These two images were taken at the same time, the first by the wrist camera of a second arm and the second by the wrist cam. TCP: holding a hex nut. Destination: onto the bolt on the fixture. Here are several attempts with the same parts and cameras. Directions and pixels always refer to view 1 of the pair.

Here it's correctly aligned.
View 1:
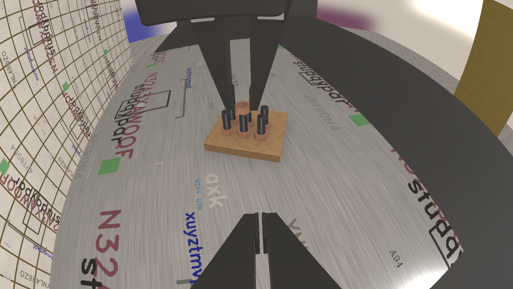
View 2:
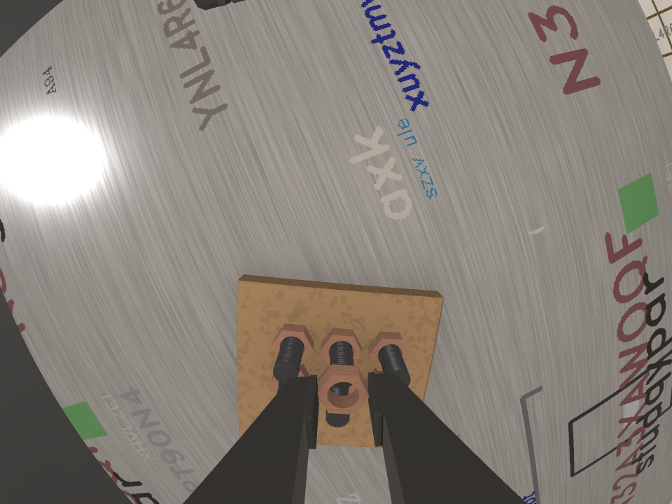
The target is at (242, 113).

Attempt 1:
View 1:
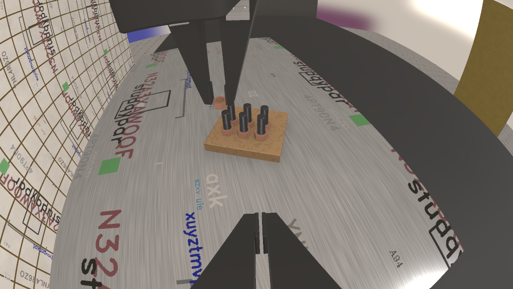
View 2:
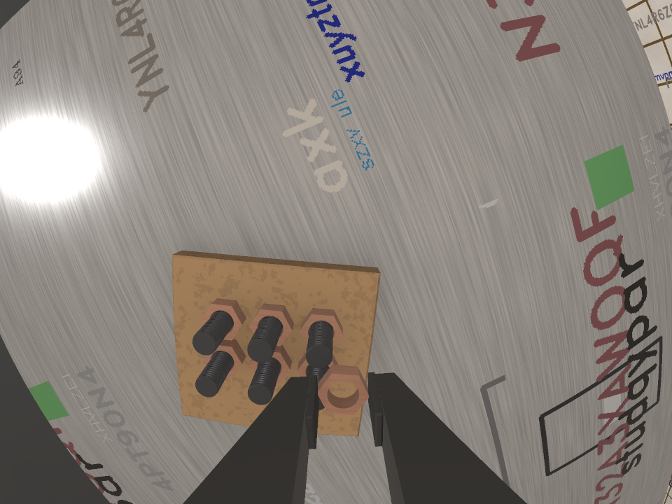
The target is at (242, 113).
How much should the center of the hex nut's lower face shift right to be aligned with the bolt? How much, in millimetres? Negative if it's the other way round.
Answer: 20

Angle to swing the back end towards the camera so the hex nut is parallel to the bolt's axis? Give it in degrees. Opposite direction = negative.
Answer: -5.2
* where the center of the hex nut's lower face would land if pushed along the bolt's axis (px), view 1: (220, 106)

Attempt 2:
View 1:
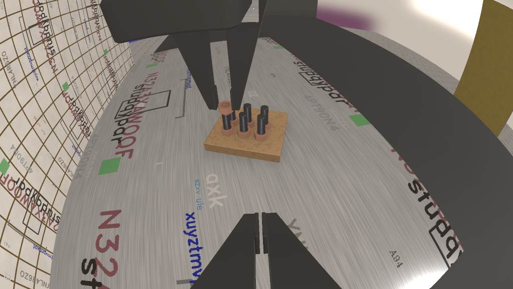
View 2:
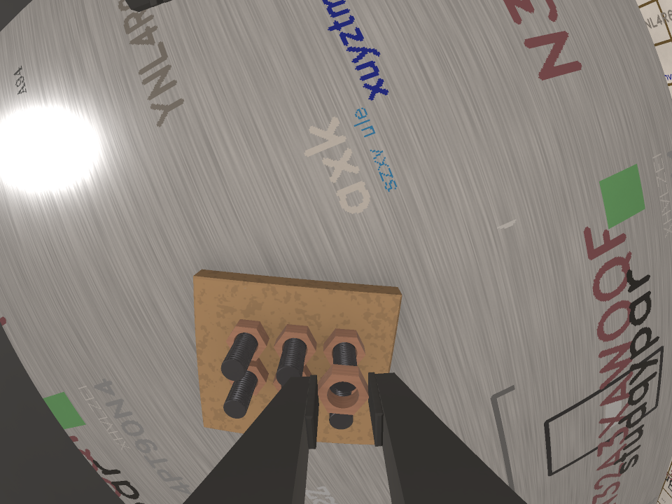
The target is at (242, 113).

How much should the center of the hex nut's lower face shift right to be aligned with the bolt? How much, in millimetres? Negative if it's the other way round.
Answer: 16

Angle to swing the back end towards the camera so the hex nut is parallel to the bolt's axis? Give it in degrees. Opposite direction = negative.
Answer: -4.8
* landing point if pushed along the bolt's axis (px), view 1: (226, 112)

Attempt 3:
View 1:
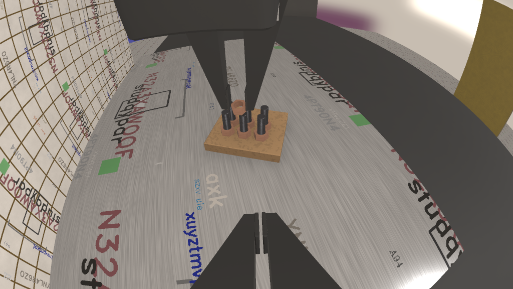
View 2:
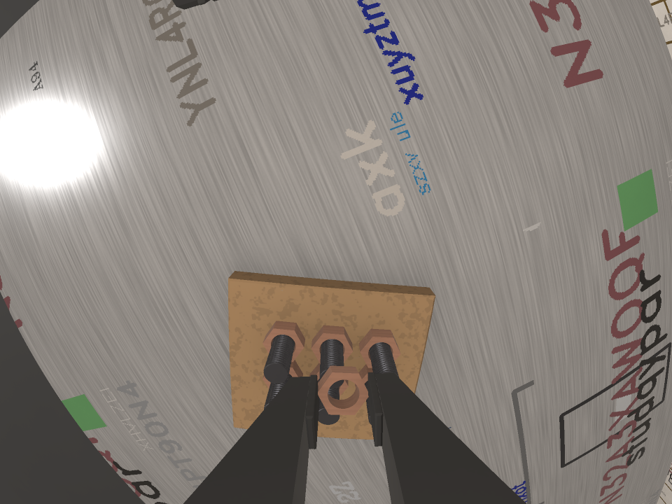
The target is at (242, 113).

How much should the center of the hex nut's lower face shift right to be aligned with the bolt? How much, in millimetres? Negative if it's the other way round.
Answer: 3

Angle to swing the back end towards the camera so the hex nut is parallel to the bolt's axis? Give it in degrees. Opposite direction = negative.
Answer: -13.3
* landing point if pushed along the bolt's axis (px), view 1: (240, 113)

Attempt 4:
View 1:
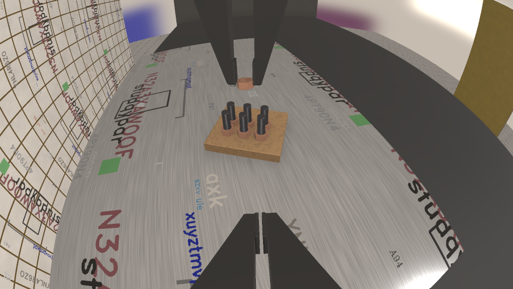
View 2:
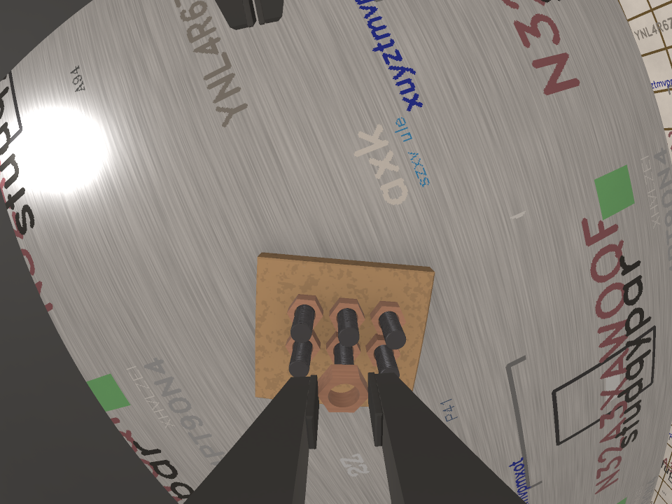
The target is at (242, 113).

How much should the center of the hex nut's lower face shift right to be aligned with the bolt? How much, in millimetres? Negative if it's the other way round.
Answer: -3

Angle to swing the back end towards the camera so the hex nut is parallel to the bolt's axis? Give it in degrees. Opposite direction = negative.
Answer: 6.7
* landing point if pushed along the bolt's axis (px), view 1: (246, 112)

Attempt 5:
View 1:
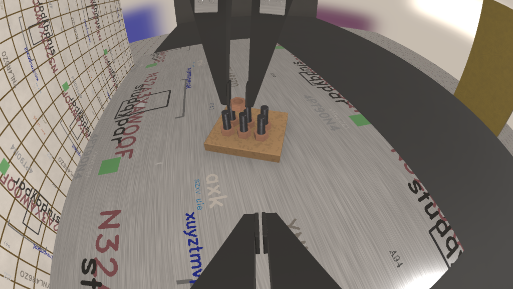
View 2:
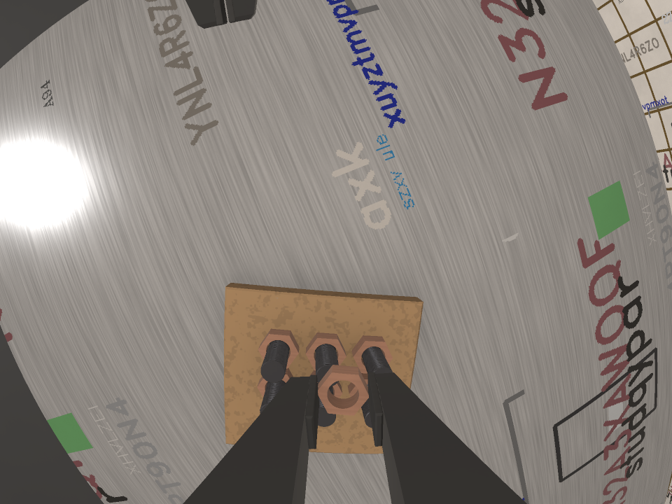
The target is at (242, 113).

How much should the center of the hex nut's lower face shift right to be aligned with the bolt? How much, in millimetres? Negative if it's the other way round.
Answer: 4

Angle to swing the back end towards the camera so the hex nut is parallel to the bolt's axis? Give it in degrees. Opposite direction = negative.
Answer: -4.1
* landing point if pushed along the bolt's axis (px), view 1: (238, 113)
